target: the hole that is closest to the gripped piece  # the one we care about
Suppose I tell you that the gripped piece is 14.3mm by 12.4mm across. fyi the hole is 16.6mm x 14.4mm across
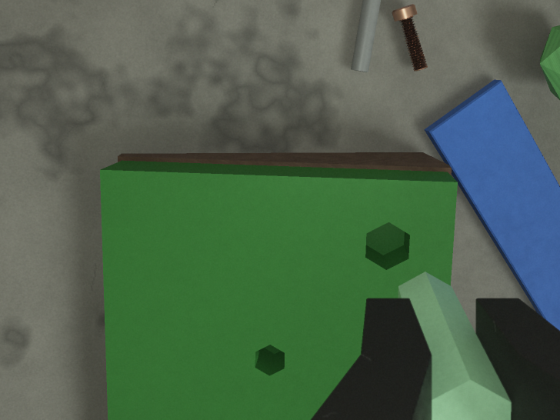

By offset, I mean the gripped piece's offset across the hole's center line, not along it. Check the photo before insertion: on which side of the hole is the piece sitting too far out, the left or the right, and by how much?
The right, 5 mm
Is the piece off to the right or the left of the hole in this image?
The right
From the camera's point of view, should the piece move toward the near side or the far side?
Toward the far side.
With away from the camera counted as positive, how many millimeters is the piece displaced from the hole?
-3 mm
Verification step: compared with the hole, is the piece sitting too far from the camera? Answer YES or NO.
NO
